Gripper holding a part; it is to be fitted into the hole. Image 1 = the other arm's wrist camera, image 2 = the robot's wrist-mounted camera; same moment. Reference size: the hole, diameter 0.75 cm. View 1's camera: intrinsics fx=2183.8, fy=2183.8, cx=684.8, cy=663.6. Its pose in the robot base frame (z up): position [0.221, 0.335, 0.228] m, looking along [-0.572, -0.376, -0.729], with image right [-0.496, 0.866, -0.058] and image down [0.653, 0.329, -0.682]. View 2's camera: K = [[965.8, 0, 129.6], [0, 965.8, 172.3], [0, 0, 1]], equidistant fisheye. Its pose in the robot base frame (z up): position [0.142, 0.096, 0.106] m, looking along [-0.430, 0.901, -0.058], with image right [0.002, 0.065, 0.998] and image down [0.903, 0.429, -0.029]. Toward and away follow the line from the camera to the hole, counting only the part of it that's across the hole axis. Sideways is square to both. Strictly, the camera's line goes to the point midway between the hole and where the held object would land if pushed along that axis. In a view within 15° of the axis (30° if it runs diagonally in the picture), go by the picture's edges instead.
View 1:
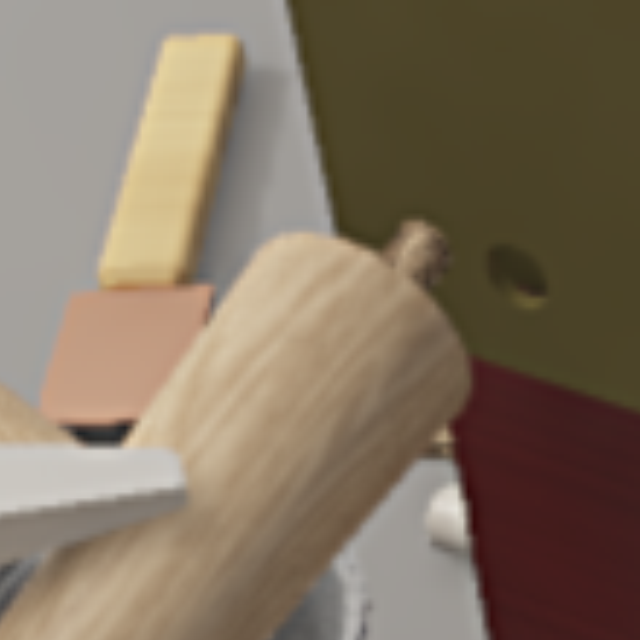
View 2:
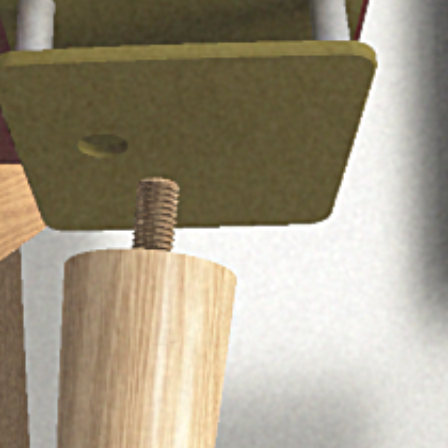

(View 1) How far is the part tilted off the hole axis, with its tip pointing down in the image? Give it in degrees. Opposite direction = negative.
-7
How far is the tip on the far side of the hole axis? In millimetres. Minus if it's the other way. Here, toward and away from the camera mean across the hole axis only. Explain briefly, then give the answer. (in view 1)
View 1: tip at x=426, y=245, hole at x=516, y=275
View 2: tip at x=158, y=185, hole at x=103, y=145
Let g be the gap along the axis, d the offset away from view 1's camera, and s the offset downward in view 1
s ≈ -8.3 mm
In view 1 it looks 4.1 mm out along the axis: 0.77 g + 0.64 d + 0.02 s = 4.1
In view 2 it looks 5.4 mm out along the axis: 0.89 g - 0.27 d + 0.37 s = 5.4
Solving: g = 8.5 mm, d = -3.5 mm
So: -3.5
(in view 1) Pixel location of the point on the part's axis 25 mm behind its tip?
x=293, y=419
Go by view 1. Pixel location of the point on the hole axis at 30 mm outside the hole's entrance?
x=343, y=452
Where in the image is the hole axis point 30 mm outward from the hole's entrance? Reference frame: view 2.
x=101, y=342
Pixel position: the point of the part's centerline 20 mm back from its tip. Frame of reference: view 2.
x=145, y=324
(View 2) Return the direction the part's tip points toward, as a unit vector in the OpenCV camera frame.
[0.09, -0.93, 0.36]
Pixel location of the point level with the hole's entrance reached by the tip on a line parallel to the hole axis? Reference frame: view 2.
x=157, y=131
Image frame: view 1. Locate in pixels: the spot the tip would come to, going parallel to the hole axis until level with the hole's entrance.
x=474, y=199
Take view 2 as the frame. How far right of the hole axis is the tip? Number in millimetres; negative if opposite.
7.9
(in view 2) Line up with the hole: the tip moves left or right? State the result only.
Left
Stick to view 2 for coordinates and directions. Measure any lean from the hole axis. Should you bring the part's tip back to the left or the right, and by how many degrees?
The left, 5°
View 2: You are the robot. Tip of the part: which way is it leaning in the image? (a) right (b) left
a
